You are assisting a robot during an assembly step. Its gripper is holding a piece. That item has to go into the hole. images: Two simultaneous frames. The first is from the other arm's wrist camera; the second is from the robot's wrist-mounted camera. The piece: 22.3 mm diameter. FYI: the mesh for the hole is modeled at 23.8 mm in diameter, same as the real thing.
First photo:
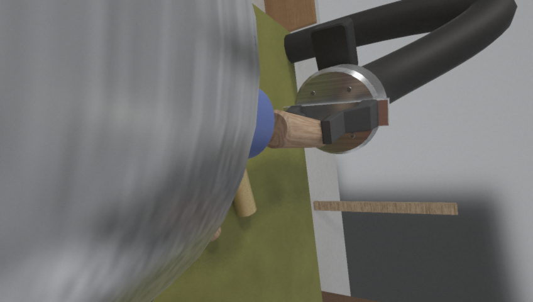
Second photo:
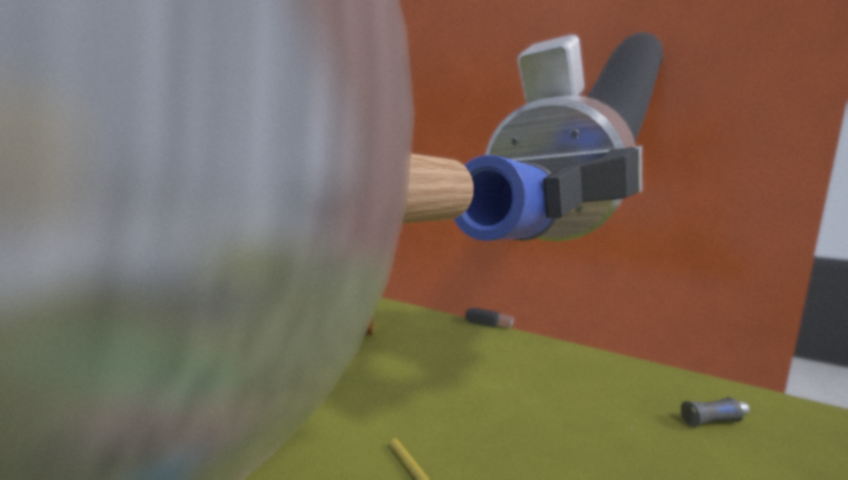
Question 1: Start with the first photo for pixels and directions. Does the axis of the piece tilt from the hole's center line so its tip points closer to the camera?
yes
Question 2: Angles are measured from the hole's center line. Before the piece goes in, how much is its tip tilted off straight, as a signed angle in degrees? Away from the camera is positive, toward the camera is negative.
-3°
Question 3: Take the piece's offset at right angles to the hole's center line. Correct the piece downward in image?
No
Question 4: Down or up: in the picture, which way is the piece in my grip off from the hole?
down
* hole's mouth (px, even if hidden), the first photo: [243, 122]
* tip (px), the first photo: [273, 129]
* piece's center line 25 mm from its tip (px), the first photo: [291, 131]
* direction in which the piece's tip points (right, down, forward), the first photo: [-0.50, 0.02, -0.86]
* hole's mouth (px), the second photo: [484, 198]
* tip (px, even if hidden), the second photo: [450, 189]
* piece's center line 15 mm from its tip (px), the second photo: [426, 189]
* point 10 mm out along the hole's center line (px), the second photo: [472, 197]
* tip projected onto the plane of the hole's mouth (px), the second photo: [480, 193]
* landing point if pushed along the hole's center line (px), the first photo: [247, 126]
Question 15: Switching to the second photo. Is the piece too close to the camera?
No.
